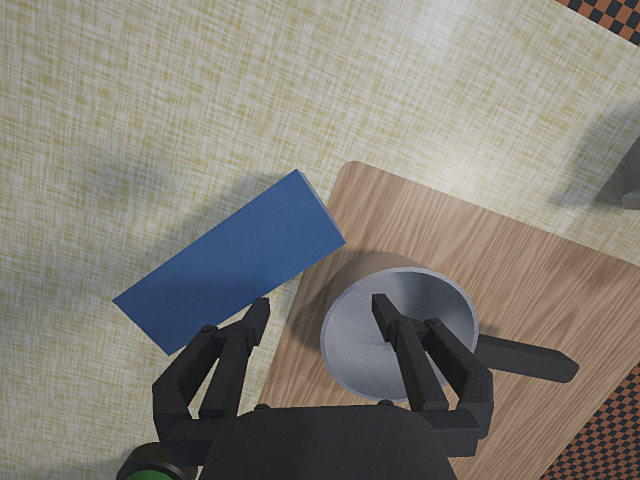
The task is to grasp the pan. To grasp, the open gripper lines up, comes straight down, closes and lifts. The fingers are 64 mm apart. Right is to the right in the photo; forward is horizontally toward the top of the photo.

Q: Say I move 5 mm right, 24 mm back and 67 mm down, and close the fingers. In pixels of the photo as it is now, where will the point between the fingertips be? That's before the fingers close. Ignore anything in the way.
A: (325, 288)

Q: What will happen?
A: It swings in the fingers, since they grip too far from its center of mass.
